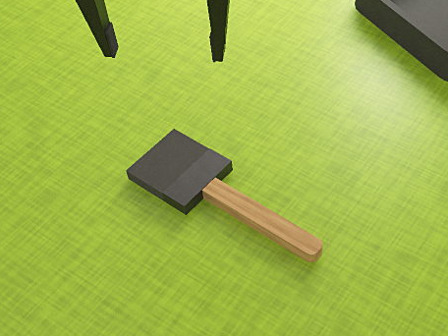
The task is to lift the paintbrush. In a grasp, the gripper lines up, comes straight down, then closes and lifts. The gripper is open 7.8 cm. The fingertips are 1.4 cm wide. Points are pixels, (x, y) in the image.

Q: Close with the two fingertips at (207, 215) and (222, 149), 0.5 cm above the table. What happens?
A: It's held firmly, and lifts cleanly.
